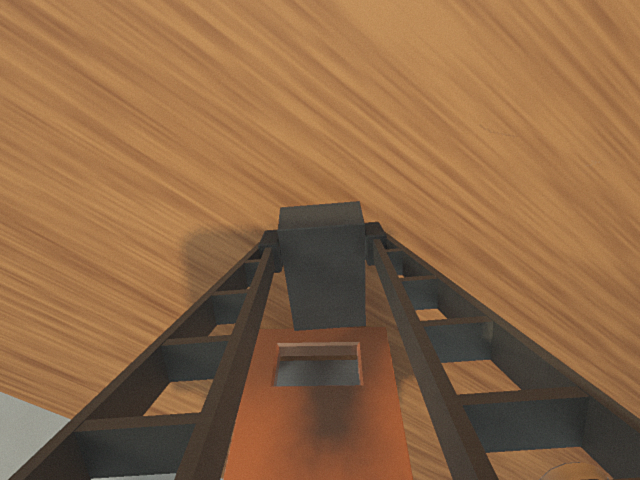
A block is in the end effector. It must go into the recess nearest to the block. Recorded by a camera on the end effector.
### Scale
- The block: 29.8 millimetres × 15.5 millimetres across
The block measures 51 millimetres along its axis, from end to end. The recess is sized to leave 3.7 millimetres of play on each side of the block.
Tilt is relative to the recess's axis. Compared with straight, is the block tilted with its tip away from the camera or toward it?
It's tilted with its tip away from the camera.
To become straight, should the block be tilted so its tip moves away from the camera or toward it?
It should be tilted so its tip moves toward the camera.
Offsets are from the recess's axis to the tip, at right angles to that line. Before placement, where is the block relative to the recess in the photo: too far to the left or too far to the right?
It's too far to the right.
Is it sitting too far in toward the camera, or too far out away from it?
Too far out away from it
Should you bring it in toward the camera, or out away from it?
In toward the camera
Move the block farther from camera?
No
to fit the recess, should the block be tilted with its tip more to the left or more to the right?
left
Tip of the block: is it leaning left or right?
Right.
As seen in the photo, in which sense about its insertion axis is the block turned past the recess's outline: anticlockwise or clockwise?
anticlockwise
